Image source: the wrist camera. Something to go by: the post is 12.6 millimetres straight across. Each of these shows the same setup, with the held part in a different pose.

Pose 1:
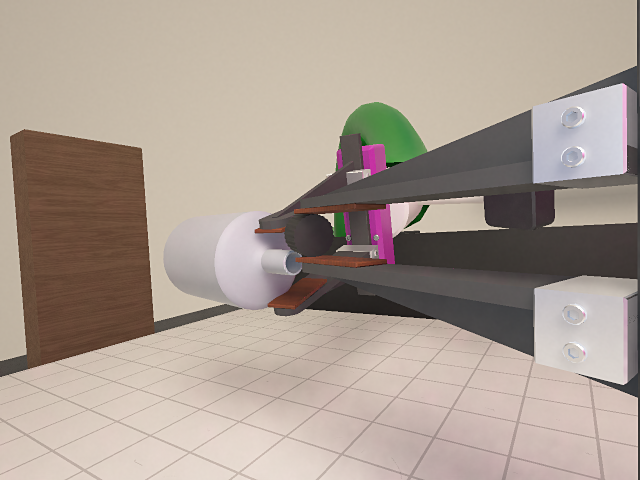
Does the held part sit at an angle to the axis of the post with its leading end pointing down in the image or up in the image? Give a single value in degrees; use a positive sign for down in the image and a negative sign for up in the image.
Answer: -7
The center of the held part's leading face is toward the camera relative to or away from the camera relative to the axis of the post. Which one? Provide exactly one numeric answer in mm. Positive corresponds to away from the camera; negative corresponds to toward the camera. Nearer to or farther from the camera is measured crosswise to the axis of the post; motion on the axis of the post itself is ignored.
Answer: 1
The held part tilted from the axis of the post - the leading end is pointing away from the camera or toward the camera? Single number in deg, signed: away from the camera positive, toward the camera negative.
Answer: 18

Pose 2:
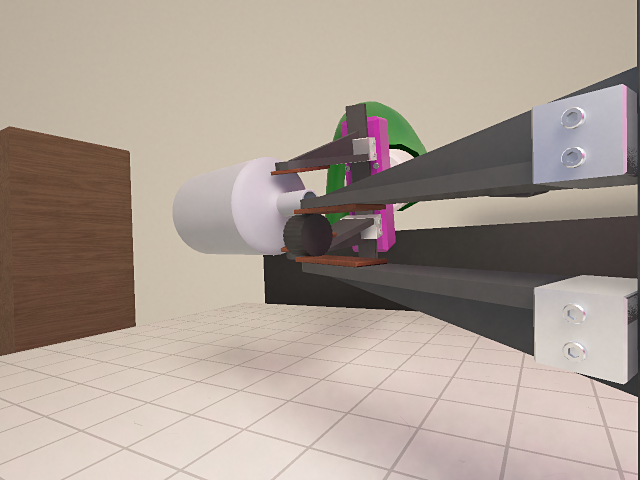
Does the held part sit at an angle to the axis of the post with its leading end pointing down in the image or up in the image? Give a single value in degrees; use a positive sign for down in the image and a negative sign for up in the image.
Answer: -1
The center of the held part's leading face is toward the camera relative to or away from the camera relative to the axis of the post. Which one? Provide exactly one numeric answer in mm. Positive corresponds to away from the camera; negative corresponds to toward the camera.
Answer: -10
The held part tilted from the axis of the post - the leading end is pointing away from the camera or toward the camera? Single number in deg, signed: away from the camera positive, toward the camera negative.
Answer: 2
